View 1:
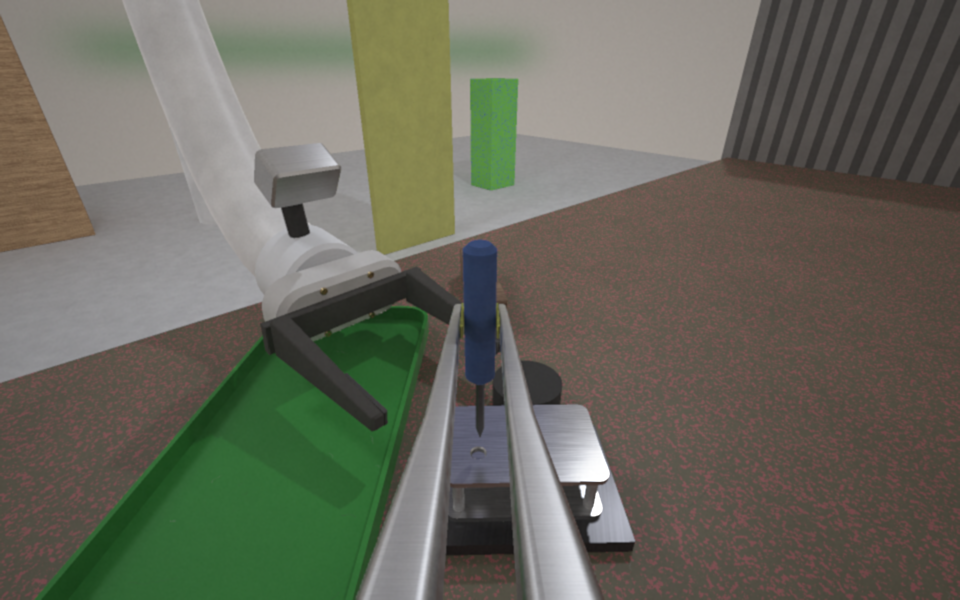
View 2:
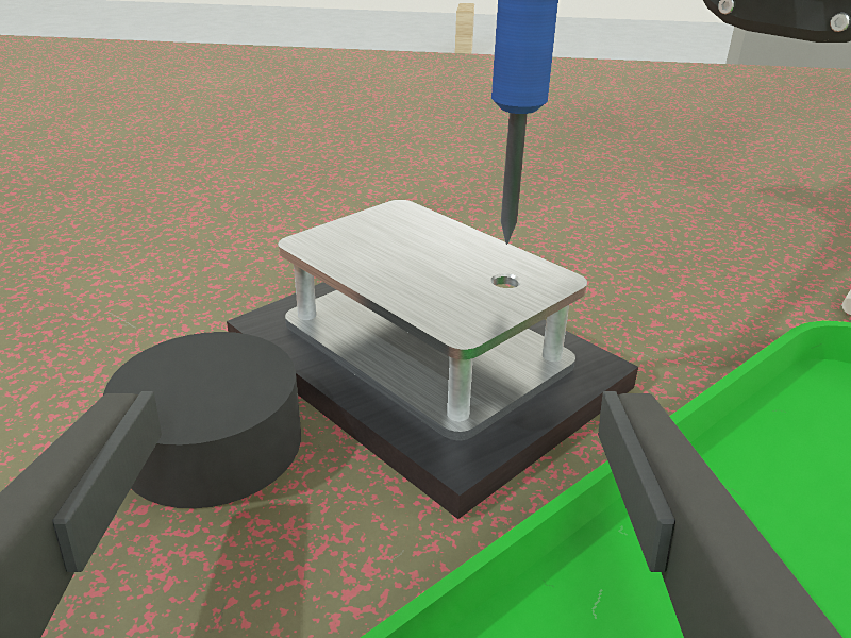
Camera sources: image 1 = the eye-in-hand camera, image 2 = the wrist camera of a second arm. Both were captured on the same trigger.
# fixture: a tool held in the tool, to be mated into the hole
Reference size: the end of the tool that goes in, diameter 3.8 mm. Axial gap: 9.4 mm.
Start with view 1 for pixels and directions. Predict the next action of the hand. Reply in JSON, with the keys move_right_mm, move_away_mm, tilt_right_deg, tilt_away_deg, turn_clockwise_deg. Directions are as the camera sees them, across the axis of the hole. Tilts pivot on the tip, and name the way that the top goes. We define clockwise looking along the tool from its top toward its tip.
{"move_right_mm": -0.7, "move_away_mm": 0.0, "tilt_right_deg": 0, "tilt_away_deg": 0, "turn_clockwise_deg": 0}
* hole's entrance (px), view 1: (478, 452)
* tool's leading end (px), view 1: (480, 436)
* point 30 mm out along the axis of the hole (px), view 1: (478, 399)
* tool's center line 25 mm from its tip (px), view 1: (480, 390)
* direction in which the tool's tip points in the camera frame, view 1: [0.00, 0.88, 0.47]
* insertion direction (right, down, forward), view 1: [0.00, 0.88, 0.47]
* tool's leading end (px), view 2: (506, 243)
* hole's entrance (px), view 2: (505, 280)
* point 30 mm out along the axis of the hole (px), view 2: (516, 158)
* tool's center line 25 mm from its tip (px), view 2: (516, 137)
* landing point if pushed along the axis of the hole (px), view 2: (503, 279)
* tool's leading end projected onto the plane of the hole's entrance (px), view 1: (480, 452)
